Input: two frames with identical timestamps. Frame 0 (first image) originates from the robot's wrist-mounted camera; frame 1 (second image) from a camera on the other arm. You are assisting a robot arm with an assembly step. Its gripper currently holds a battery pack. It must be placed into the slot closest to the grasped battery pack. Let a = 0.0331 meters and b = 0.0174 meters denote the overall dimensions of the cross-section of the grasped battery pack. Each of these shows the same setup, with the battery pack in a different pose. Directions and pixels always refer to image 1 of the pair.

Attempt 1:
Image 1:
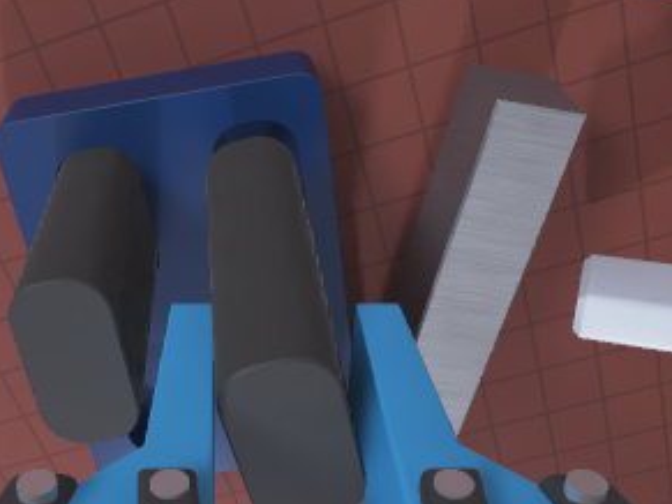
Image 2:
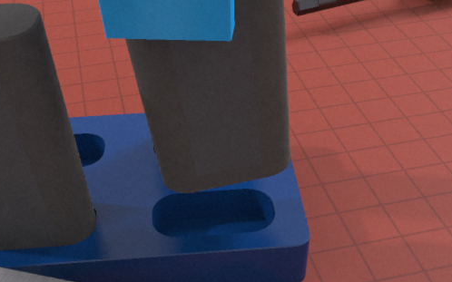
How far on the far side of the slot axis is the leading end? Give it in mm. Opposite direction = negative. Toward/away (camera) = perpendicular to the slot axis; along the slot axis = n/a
-3.9
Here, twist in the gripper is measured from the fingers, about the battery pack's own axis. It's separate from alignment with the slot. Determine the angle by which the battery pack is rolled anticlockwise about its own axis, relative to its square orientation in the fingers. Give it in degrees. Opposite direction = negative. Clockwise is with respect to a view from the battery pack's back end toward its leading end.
15
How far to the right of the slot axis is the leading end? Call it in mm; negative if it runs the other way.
-0.4
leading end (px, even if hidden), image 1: [261, 212]
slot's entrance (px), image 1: [262, 197]
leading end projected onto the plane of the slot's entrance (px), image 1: [258, 180]

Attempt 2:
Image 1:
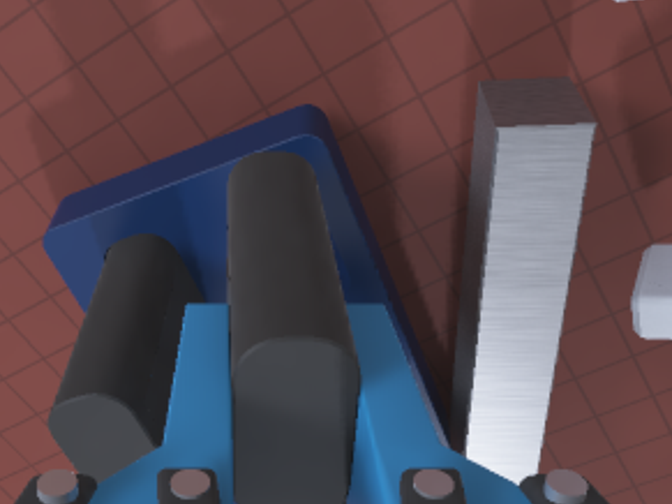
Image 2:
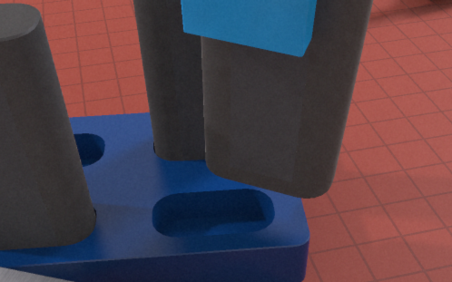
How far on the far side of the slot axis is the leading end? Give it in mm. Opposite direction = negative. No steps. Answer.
-14.3
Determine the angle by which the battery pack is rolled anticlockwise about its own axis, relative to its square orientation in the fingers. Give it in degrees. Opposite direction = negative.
0
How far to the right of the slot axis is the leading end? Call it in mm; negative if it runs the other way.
-5.4
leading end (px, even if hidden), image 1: [270, 228]
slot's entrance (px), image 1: [294, 251]
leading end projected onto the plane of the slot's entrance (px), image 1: [273, 192]

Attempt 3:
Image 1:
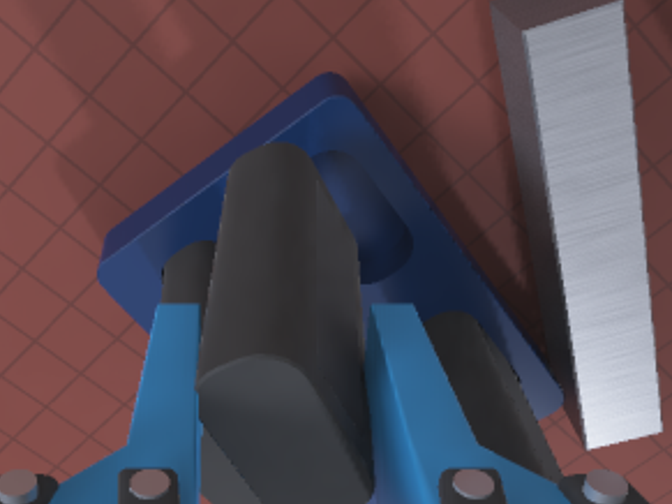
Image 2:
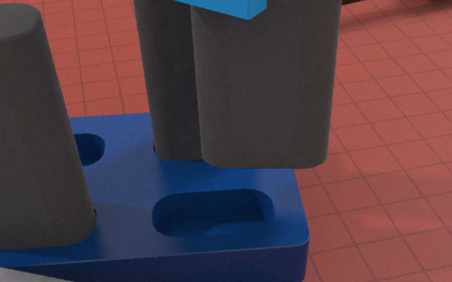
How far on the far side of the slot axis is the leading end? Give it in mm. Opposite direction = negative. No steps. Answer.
-11.2
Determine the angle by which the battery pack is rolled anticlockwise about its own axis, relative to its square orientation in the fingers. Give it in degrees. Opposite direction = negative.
30
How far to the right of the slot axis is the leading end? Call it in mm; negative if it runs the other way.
-10.9
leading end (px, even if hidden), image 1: [293, 216]
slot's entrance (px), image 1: [349, 220]
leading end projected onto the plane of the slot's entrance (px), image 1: [288, 185]
